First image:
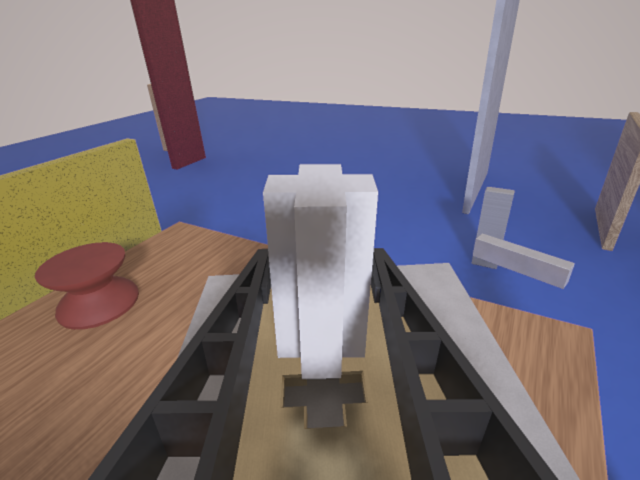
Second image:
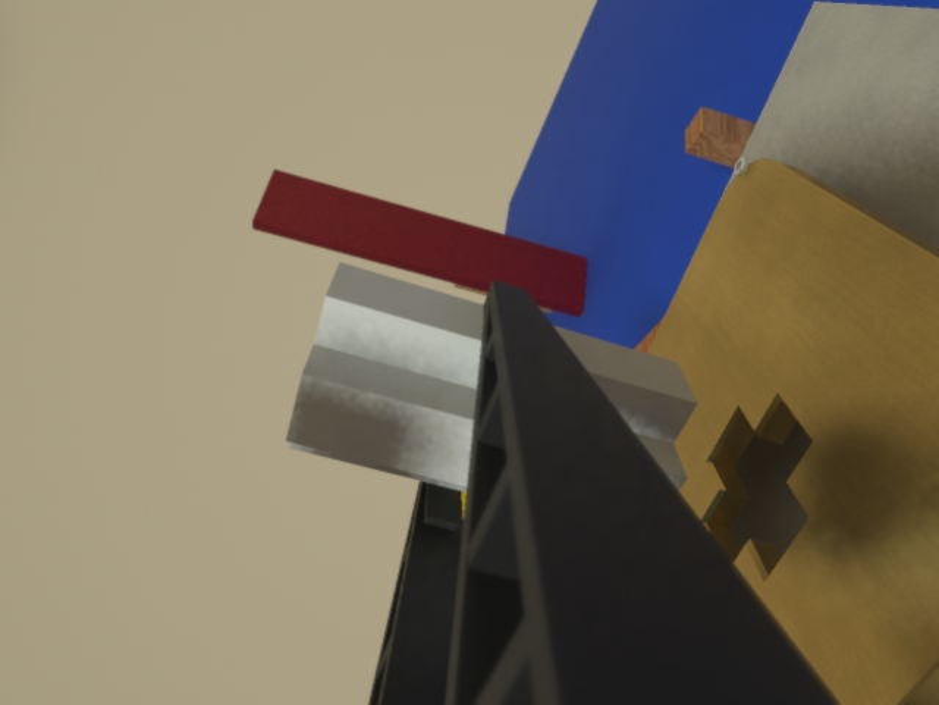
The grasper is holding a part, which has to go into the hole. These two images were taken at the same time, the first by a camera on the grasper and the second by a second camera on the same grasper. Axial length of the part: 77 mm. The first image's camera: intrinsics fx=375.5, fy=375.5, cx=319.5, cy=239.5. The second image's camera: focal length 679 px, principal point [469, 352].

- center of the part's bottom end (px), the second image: [648, 447]
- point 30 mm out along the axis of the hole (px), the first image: [320, 341]
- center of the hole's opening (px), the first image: [323, 388]
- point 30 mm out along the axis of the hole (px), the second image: [625, 455]
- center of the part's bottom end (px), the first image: [321, 343]

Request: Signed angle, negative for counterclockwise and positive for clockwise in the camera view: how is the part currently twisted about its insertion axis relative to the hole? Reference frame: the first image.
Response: 2°

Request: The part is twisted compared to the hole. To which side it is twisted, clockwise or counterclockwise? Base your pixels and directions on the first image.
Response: Clockwise
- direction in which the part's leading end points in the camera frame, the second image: [0.95, 0.27, 0.16]
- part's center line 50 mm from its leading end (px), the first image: [320, 248]

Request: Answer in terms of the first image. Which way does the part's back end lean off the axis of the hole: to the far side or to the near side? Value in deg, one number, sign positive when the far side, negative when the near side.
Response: -1

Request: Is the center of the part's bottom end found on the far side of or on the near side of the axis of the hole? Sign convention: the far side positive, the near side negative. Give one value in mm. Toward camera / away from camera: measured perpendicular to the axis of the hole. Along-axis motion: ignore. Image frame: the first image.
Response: +5

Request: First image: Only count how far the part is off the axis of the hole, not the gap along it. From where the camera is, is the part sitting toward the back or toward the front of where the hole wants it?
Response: back
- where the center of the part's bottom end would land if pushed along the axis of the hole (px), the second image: [742, 471]
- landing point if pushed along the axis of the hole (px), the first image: [323, 379]

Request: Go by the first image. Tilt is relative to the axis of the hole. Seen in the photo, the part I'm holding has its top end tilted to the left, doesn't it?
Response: No
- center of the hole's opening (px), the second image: [750, 486]
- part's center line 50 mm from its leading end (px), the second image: [436, 389]
